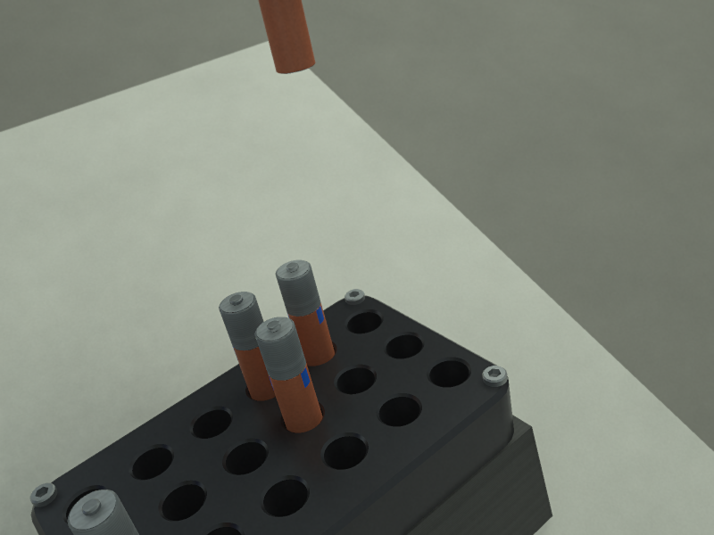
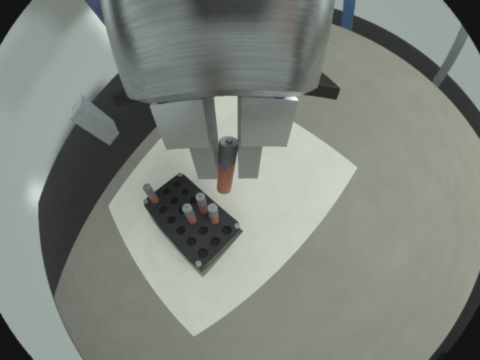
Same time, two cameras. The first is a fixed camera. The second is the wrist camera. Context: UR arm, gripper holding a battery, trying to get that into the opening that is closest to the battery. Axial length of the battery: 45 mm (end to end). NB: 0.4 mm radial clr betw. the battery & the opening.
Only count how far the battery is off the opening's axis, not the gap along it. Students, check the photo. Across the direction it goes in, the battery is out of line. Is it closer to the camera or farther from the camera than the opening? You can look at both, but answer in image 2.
Farther
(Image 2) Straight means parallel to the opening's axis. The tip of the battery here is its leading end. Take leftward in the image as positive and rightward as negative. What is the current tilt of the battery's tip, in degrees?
5°
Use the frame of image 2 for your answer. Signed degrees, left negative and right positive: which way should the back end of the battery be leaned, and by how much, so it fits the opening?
-5°
